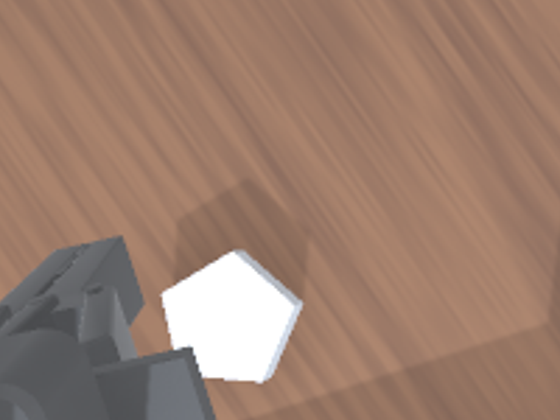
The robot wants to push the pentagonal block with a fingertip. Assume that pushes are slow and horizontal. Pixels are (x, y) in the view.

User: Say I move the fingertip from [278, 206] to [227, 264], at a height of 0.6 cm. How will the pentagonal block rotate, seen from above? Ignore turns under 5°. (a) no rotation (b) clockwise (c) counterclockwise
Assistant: c
